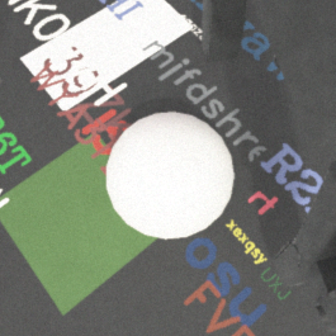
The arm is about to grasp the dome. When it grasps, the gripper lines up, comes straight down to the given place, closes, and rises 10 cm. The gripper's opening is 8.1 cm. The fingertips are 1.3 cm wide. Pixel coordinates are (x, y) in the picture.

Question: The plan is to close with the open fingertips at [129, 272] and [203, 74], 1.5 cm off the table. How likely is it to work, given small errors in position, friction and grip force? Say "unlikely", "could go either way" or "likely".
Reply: could go either way
